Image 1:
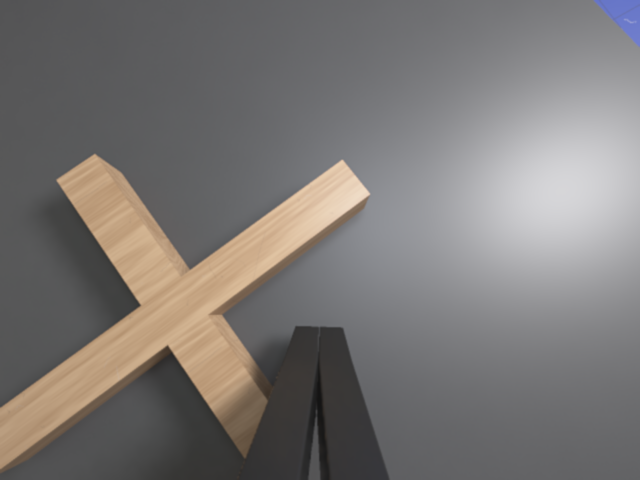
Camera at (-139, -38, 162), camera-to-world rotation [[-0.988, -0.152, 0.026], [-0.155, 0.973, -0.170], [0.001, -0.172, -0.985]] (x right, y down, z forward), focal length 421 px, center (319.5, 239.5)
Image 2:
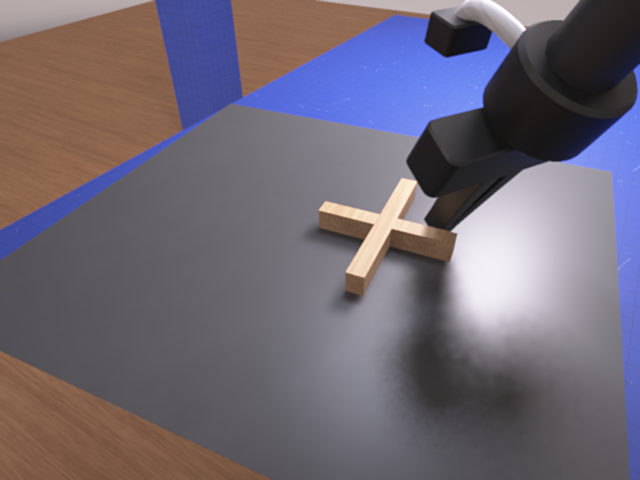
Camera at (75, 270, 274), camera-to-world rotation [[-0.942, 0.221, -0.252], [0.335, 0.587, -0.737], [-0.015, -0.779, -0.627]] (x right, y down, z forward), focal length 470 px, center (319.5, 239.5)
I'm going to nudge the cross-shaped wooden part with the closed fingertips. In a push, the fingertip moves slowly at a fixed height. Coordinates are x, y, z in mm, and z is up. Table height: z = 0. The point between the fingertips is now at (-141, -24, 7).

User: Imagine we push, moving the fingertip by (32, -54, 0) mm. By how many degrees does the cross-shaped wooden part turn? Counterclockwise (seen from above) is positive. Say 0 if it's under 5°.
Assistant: 26

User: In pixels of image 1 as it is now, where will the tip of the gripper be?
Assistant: (257, 195)

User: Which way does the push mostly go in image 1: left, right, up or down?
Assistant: up
